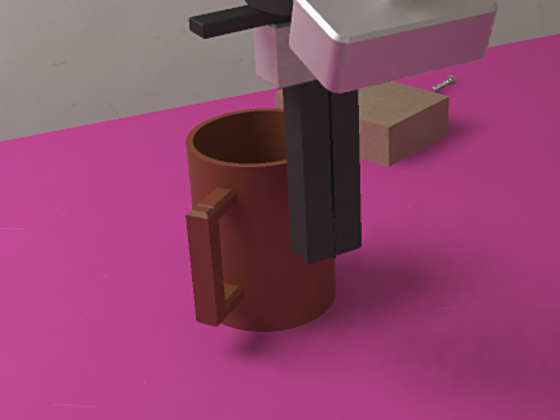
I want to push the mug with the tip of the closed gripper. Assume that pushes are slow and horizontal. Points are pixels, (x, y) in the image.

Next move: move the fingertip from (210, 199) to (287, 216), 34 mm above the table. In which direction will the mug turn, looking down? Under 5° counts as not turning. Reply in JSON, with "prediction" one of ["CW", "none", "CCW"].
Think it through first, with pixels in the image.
In the image, it goes mostly right.
The center of mass is at (258, 233). Projected to the push's height, it's at (259, 243).
The push's line passes above the center of mass.
Pushing right, above the center of mass, turns it clockwise.
Answer: {"prediction": "CW"}
